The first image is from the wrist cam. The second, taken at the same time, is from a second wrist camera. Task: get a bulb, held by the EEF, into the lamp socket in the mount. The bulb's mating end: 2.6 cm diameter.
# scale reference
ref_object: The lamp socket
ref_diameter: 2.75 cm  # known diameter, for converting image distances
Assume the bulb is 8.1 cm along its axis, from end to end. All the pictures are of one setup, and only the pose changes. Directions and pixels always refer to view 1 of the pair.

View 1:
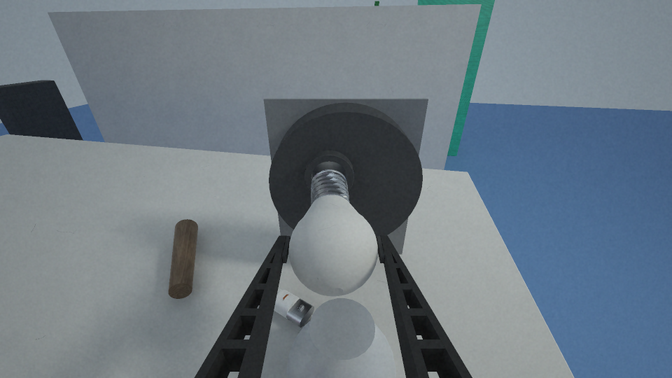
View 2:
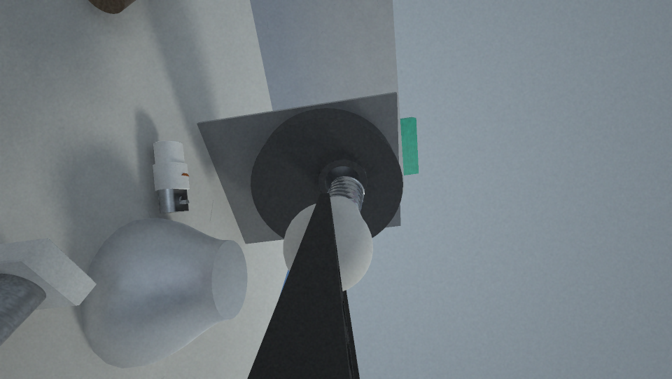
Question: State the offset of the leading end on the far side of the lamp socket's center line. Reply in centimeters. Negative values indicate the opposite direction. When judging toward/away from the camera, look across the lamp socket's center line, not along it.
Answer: -0.3

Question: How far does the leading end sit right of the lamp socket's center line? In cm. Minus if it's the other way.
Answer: 0.0
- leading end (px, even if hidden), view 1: [328, 182]

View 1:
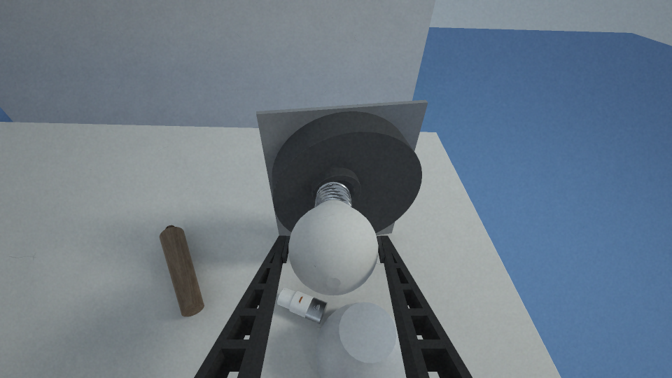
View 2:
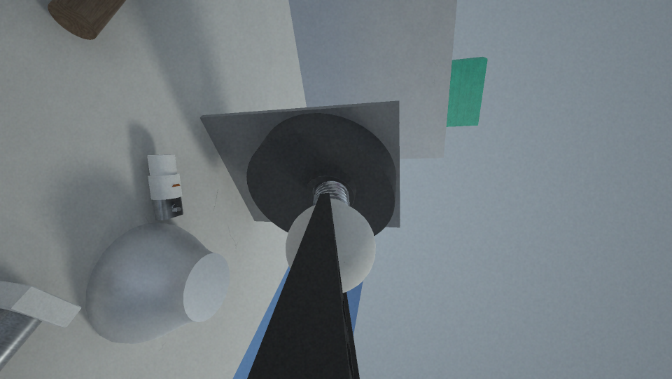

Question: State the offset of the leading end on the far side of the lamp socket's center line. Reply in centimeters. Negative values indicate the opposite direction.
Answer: -0.3

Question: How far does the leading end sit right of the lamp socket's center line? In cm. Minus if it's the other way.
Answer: -0.3
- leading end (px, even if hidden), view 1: [333, 196]

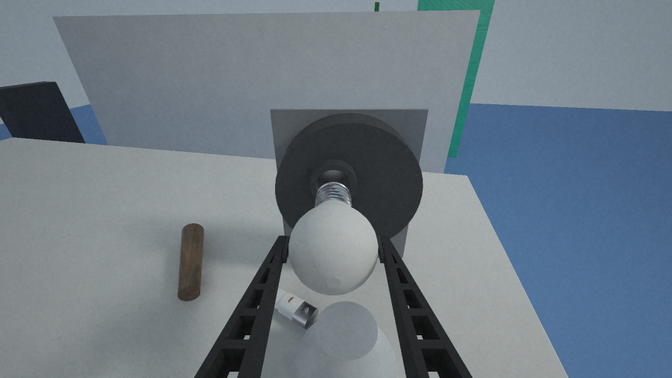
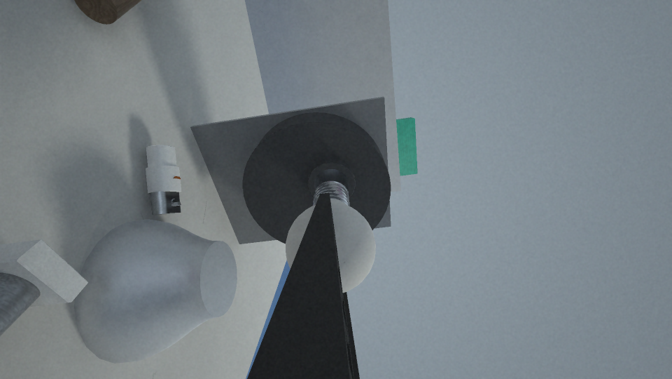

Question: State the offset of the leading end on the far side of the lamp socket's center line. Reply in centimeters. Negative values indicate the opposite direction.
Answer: 0.0

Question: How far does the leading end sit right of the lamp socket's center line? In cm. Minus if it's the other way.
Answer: 0.0
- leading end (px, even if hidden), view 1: [333, 196]

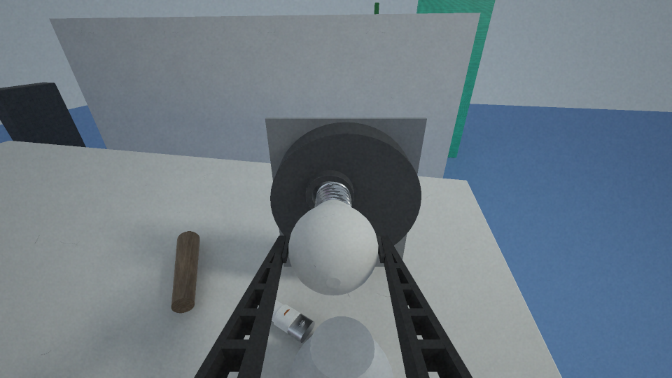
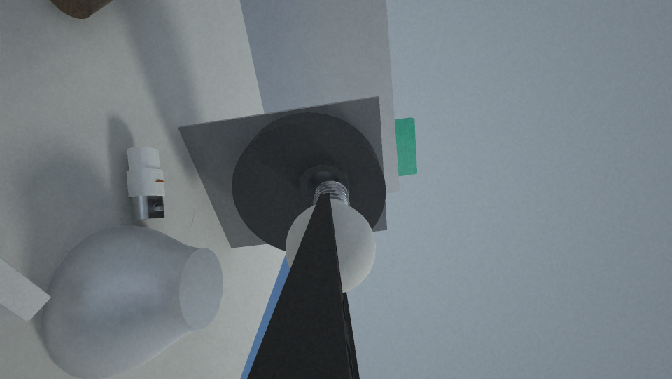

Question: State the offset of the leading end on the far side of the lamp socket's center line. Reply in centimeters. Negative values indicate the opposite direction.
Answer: -0.5

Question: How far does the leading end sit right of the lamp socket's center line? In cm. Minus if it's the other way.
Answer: +0.3
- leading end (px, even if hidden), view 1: [333, 196]
